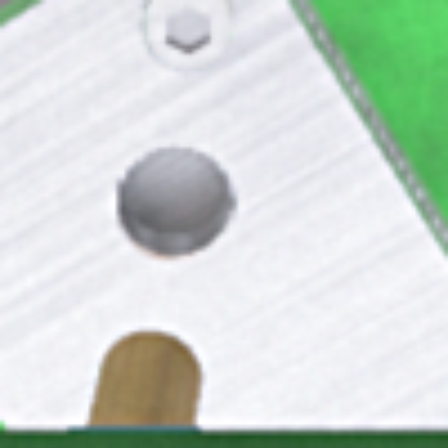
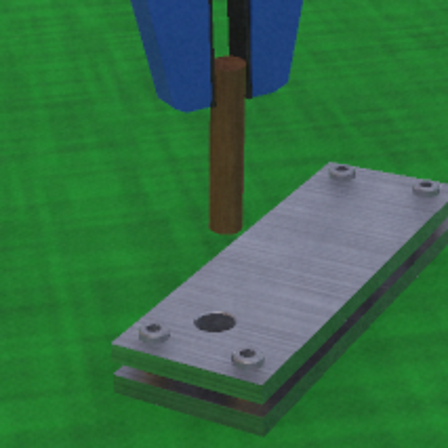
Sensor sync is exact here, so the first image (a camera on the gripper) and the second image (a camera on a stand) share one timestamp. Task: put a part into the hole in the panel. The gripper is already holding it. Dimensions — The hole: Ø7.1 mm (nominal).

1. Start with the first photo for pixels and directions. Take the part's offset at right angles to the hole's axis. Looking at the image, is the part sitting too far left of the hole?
Yes

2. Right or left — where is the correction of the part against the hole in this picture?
Right

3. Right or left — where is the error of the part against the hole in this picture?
Left

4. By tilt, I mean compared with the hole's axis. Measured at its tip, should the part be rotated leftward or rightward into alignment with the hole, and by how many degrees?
Leftward, 6°

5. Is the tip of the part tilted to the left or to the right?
The tip is tilted to the right.

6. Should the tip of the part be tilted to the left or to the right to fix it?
The tip should be tilted to the left.

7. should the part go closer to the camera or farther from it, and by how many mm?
closer to the camera, 2.0 mm

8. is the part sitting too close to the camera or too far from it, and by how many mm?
too far from the camera, 2.0 mm

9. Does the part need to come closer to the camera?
Yes.
